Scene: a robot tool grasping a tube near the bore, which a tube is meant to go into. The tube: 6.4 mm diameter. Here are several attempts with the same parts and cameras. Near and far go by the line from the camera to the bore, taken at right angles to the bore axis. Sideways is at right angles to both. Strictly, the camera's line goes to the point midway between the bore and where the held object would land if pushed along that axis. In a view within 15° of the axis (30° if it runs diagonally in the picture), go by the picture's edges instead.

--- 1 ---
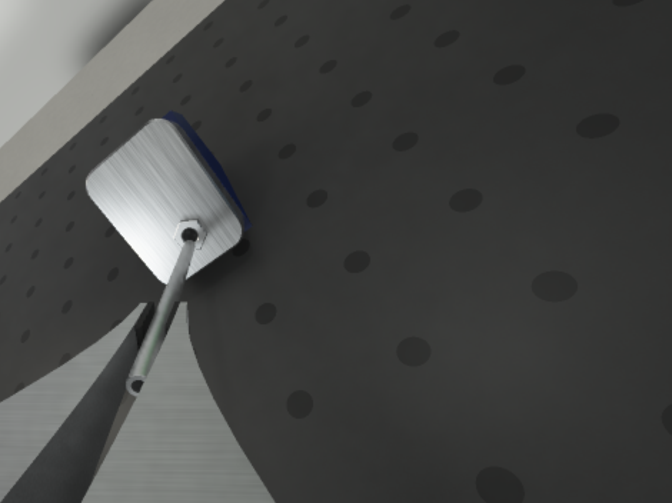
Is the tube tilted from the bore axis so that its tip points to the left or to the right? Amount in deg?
2.1° left
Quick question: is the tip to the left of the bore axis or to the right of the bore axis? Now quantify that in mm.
2.2 mm right
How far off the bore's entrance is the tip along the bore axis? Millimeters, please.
Can't tell exactly at this size: probably 0 to 11 mm. A closer look would help.

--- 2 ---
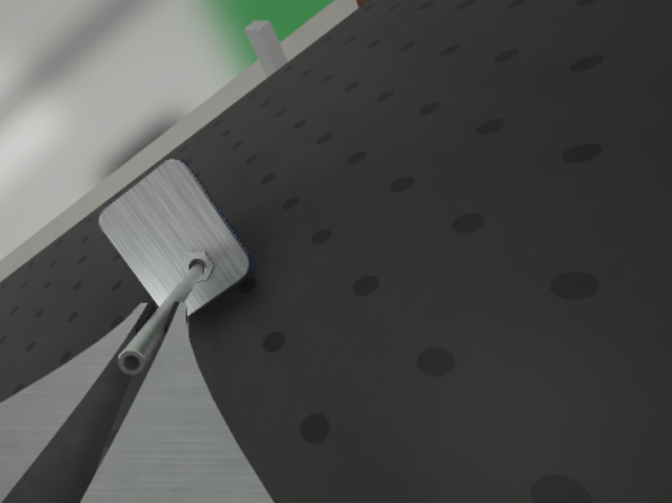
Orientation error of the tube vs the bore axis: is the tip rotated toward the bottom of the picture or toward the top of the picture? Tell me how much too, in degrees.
5.7° up
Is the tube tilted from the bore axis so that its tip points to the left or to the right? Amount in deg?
0.5° left
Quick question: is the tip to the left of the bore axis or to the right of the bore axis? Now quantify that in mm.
0.1 mm right
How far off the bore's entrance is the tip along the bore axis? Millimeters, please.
Can't tell exactly from nearly end-on: probably 0 to 7 mm. A side view would help.

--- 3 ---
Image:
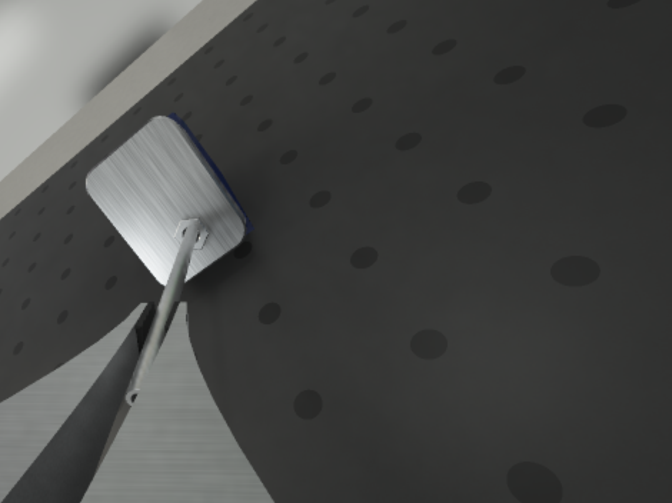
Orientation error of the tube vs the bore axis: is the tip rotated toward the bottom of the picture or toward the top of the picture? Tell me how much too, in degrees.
10.0° up
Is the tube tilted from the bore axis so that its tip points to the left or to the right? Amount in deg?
0.9° left
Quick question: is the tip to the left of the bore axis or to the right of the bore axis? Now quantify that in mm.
0.9 mm right
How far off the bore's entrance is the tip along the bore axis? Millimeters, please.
Can't tell exactly from nearly end-on: probably 0 to 6 mm. A side view would help.
